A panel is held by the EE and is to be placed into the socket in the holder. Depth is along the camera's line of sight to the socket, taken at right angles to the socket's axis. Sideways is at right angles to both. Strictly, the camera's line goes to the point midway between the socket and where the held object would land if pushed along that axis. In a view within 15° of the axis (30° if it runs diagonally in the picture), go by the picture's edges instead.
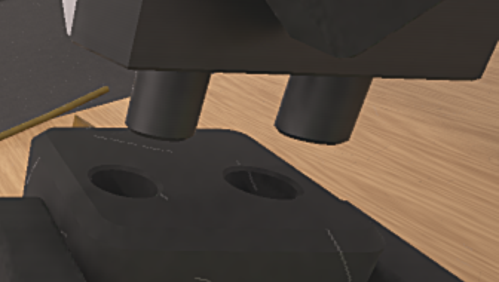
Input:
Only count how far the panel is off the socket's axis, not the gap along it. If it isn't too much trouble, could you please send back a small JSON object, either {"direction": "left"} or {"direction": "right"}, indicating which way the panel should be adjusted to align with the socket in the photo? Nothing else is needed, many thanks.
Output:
{"direction": "left"}
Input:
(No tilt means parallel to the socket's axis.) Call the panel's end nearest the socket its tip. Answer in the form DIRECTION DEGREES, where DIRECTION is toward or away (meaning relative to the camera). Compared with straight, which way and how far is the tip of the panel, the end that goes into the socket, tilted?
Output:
toward 5
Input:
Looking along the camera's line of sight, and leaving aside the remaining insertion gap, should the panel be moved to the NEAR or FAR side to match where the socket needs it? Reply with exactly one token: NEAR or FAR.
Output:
FAR
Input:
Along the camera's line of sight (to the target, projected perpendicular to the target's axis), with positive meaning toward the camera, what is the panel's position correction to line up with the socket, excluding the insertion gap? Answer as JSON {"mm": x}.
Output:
{"mm": -6.6}
